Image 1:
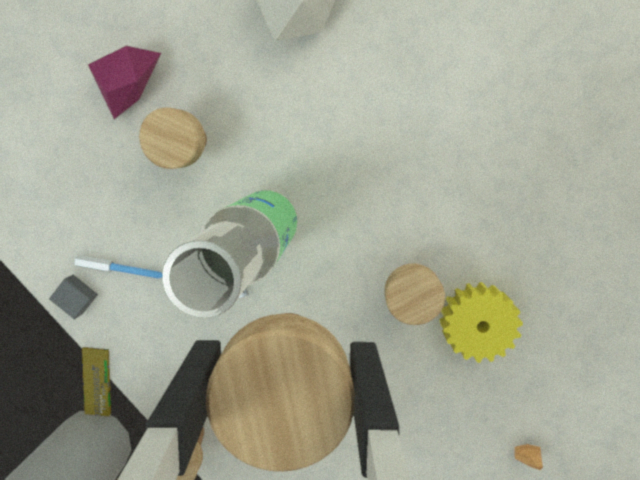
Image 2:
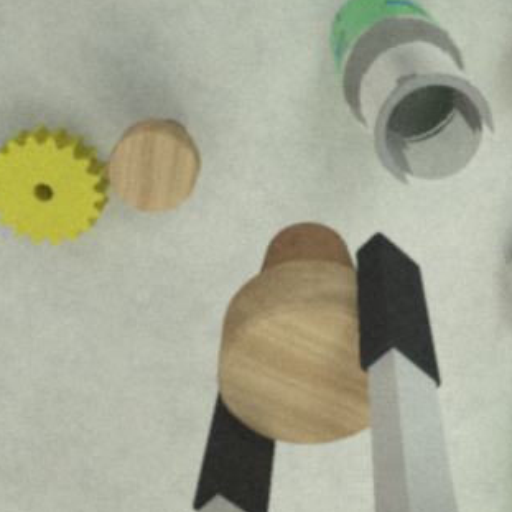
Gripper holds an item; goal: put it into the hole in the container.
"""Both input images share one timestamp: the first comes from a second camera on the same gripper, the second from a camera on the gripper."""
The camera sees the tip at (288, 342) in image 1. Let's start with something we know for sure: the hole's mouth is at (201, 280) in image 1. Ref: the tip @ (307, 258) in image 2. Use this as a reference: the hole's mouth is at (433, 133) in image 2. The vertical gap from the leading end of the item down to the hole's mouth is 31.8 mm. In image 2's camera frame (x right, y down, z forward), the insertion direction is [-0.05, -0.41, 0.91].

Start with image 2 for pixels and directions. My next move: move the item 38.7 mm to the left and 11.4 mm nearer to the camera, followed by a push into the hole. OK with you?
Not yet. That move goes the wrong way. Swing the item's back end 2 degrees to the right and 7 degrees nearer to the camera, pivoting on its tip. Shift the item 38.7 mm to the right and 11.4 mm nearer to the camera. Then guide it straight in.
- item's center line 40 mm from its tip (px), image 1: (281, 397)
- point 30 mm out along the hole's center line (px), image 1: (173, 305)
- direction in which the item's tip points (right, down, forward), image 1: [-0.02, -0.12, 0.99]
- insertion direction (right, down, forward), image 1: [0.07, -0.20, 0.98]
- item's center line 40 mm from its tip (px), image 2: (310, 368)
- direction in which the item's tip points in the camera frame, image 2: [-0.04, -0.52, 0.85]
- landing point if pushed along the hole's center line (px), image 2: (305, 208)
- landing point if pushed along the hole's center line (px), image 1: (299, 309)
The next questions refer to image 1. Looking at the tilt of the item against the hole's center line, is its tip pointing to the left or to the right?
left
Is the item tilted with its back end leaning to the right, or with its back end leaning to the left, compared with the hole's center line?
right
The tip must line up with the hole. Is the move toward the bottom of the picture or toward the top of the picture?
up
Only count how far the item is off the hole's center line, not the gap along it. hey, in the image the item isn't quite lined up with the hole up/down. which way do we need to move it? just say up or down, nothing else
up
